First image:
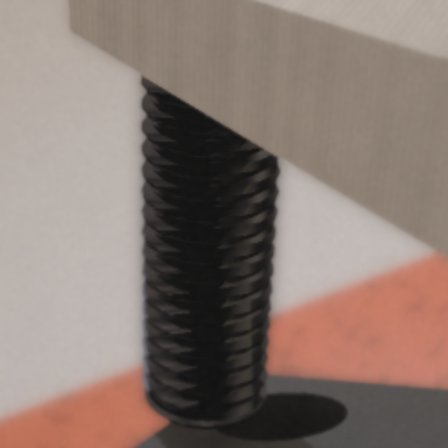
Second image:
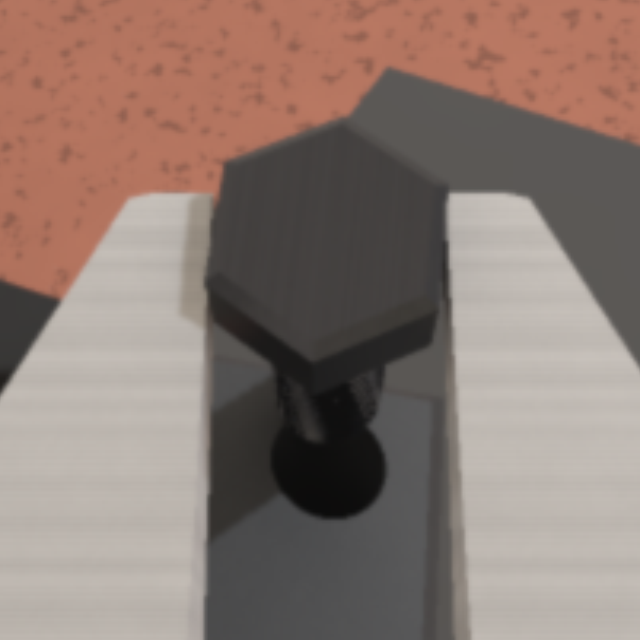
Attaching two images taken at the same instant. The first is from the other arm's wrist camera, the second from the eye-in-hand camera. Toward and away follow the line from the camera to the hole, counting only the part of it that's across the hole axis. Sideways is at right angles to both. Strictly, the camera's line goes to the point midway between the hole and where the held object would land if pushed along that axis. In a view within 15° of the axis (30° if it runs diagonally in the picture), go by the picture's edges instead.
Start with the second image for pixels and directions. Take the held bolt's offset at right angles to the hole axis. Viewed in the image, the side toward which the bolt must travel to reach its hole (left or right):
Right
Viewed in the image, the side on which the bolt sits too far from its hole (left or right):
Left
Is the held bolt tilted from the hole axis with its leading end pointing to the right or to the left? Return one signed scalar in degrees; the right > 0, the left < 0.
+6
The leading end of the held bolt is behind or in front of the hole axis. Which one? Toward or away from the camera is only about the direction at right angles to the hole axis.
behind
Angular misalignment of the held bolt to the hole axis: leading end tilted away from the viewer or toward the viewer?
away
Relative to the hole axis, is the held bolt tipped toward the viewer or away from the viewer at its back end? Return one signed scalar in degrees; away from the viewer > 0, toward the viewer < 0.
-16
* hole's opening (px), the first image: (280, 415)
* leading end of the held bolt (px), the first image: (204, 395)
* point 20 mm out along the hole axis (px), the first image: (262, 207)
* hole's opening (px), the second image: (328, 462)
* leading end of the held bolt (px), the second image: (328, 393)
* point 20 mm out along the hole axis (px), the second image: (371, 375)
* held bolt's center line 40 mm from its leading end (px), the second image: (328, 265)
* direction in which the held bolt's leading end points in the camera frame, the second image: [0.00, 0.47, 0.88]
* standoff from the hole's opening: 1.8 mm
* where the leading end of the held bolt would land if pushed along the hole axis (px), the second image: (325, 400)
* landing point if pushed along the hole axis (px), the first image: (206, 412)
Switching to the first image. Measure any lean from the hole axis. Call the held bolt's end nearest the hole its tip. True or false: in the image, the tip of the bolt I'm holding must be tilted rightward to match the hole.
True
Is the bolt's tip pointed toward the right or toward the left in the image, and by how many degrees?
Toward the left, 7°
